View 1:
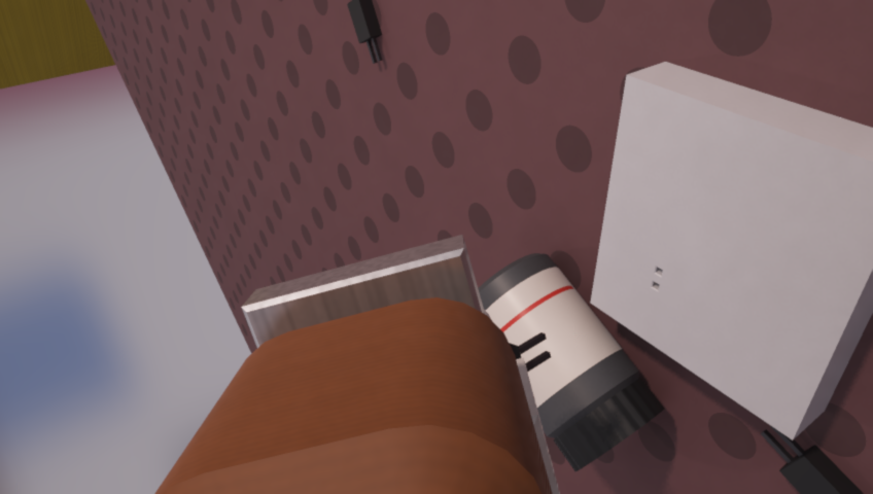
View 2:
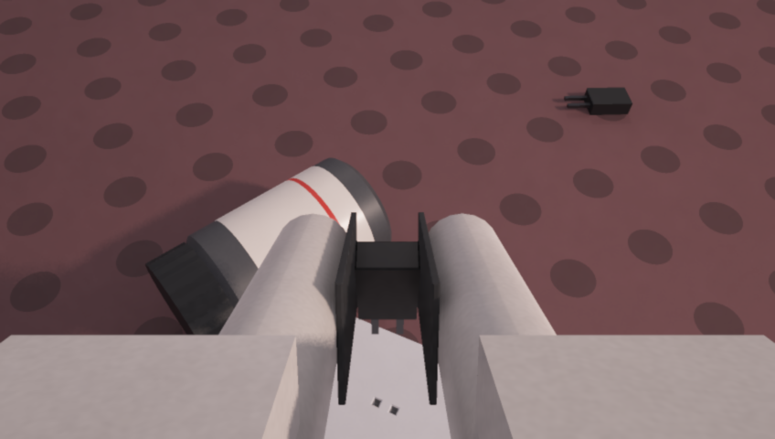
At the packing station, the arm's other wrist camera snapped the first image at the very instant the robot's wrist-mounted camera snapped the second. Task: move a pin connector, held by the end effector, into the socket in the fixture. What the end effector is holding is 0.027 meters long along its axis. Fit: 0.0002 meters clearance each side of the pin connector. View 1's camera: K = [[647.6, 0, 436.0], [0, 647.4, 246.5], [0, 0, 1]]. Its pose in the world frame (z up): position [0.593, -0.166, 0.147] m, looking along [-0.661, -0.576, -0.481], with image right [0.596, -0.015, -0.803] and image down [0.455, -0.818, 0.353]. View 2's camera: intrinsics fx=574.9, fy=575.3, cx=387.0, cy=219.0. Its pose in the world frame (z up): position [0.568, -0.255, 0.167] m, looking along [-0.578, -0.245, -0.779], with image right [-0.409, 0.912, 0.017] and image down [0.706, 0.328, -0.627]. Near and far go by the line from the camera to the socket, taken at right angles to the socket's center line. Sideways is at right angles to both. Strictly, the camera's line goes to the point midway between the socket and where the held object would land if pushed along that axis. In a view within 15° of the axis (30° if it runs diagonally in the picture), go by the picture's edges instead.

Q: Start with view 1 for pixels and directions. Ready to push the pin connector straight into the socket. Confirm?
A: Not yet. Roll the pin connector 24° clockwise, as seen from its rear end. Then push it straight in.

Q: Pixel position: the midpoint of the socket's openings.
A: (656, 278)

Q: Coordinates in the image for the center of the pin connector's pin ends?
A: (546, 344)

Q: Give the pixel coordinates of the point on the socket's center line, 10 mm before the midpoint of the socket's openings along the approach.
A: (633, 292)

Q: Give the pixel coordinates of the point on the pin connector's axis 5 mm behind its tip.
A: (531, 353)

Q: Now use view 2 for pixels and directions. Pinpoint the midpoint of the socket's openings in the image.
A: (385, 406)

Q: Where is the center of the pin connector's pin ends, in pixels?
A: (387, 330)

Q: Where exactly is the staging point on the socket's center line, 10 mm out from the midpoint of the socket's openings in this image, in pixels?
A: (385, 391)

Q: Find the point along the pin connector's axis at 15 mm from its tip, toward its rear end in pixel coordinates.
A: (387, 292)

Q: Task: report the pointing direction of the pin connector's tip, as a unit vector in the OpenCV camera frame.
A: [0.00, 0.63, 0.78]

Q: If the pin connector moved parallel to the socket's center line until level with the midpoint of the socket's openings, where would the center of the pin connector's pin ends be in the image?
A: (384, 406)

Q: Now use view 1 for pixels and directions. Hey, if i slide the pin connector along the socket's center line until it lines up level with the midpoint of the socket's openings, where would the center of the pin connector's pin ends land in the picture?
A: (657, 279)

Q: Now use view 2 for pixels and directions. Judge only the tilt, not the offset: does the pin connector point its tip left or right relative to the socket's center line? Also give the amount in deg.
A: 1° right

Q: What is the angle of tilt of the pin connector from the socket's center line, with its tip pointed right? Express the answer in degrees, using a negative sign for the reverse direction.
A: 1
